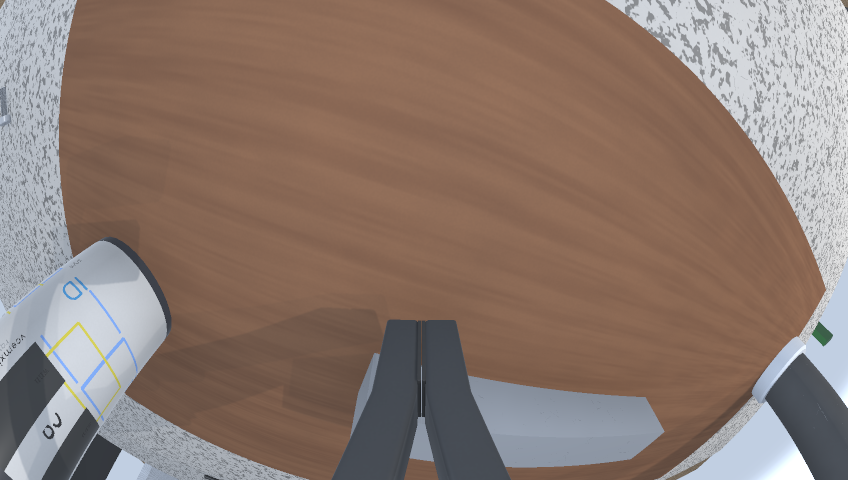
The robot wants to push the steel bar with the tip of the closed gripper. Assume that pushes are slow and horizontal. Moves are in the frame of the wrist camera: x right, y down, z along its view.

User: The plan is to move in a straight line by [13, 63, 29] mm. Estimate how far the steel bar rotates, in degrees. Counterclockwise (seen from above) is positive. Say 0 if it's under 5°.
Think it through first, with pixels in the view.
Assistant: The push goes from [421, 343] to [449, 441].
In the view, it goes mostly down.
The center of mass is at [537, 429]. Projected to the push's height, it's at [538, 433].
The push's line passes left of the center of mass.
Pushing down, left of the center of mass, turns it counterclockwise.
Answer: 25
